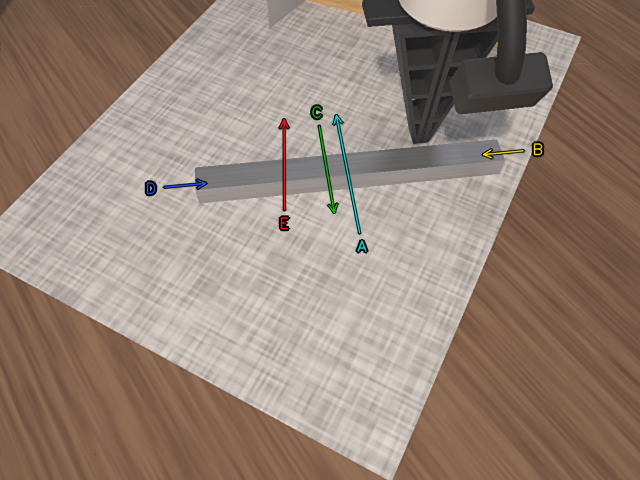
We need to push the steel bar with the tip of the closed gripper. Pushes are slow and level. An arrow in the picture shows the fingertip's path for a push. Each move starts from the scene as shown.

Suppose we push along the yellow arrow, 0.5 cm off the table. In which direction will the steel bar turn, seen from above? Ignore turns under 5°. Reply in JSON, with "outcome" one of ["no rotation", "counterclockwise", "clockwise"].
{"outcome": "no rotation"}

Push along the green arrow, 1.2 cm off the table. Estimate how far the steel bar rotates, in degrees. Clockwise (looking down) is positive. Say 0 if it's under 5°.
-27

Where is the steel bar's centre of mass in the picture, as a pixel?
(350, 170)
